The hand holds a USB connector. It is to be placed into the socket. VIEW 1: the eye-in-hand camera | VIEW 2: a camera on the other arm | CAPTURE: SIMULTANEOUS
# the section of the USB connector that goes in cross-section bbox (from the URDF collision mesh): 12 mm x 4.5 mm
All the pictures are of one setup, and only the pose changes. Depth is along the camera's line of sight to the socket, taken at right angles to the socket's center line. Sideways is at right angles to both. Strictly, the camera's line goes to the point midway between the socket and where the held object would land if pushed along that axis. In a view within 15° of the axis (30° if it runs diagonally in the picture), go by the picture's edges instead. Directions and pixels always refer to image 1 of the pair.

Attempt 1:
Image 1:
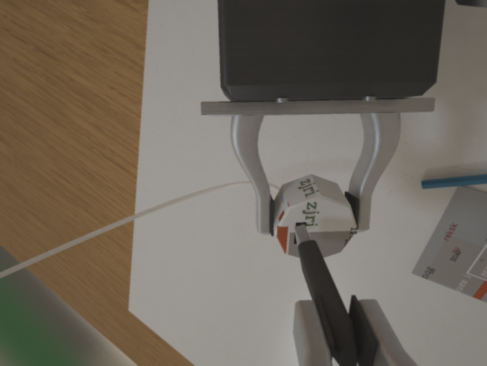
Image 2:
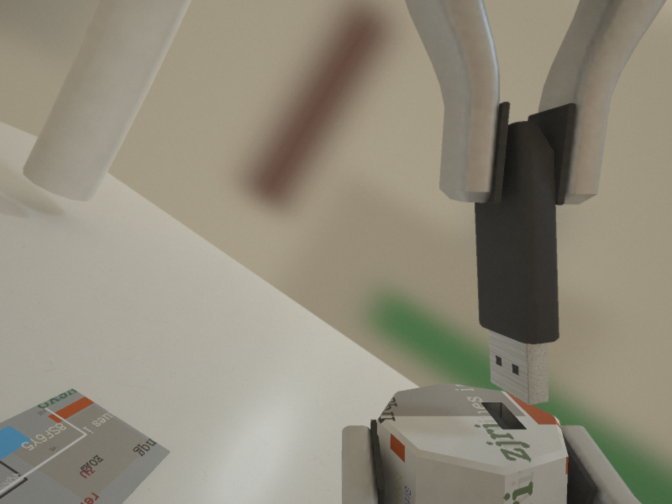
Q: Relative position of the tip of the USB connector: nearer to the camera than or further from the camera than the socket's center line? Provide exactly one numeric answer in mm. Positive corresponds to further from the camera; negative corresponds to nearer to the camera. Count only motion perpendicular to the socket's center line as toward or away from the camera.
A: -4.3
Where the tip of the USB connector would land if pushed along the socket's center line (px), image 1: (298, 226)

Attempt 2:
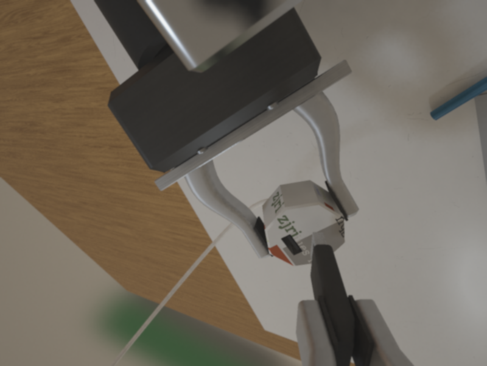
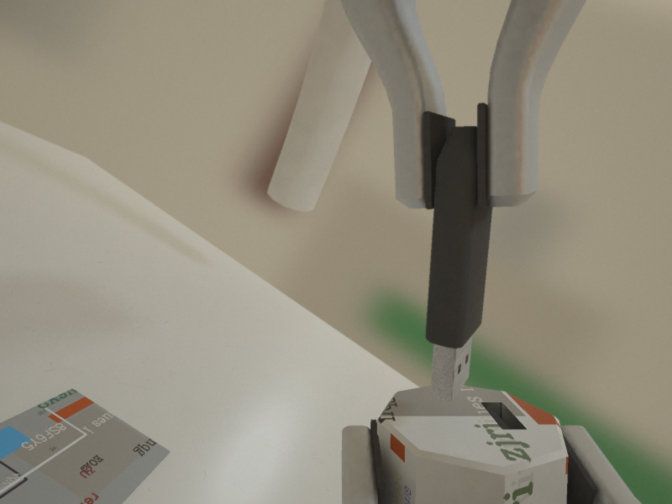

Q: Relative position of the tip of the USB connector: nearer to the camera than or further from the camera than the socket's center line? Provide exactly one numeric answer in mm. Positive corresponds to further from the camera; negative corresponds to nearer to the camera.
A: -3.2
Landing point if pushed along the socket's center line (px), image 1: (313, 234)

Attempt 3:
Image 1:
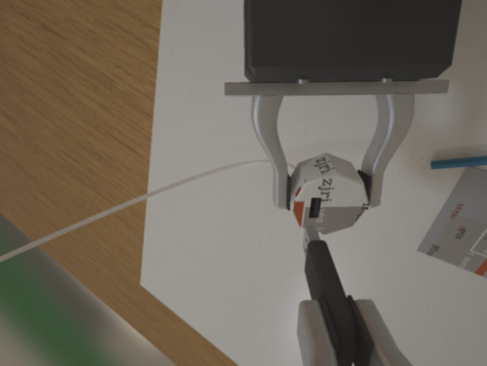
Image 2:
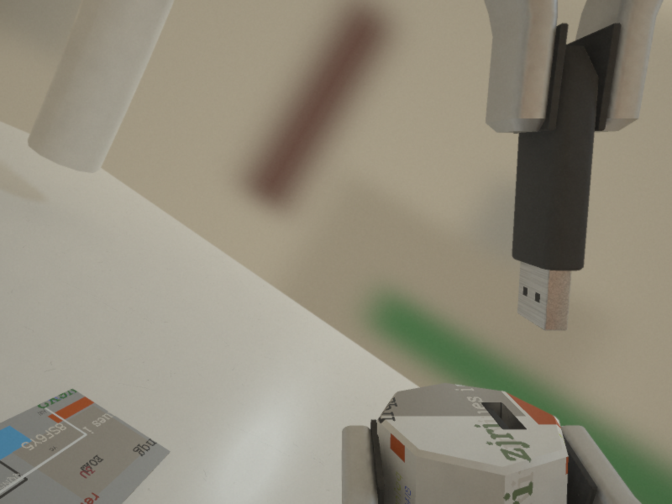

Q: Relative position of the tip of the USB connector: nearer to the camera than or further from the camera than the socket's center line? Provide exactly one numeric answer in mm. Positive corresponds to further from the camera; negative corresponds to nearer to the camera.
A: -3.0
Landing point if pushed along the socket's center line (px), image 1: (300, 206)

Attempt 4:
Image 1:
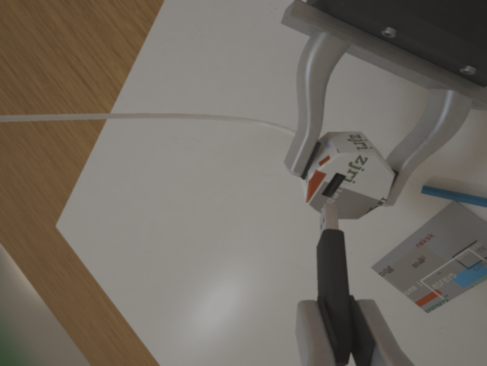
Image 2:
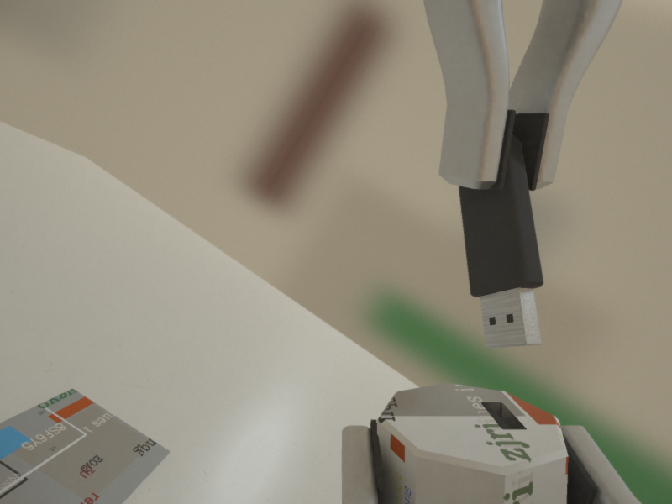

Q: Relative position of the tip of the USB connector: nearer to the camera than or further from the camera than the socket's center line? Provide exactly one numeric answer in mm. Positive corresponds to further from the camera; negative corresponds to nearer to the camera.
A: +0.5
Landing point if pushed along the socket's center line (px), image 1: (321, 190)
